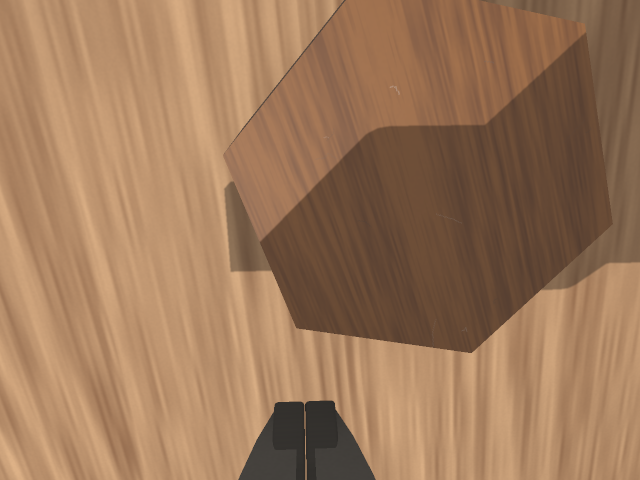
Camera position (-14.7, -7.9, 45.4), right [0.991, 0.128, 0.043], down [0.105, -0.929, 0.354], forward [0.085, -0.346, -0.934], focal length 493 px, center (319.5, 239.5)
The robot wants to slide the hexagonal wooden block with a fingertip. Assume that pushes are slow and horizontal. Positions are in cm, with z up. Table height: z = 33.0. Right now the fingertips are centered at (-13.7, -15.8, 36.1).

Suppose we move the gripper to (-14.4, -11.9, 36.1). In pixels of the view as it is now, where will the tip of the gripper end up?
(293, 262)

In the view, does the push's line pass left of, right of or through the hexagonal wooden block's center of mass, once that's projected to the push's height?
Left of it

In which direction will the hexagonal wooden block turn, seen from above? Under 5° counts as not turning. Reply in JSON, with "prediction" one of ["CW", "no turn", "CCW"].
{"prediction": "CW"}

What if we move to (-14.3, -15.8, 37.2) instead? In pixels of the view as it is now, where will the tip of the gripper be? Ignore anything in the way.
(276, 451)

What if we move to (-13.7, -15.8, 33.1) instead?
(303, 345)

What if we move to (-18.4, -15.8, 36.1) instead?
(98, 401)
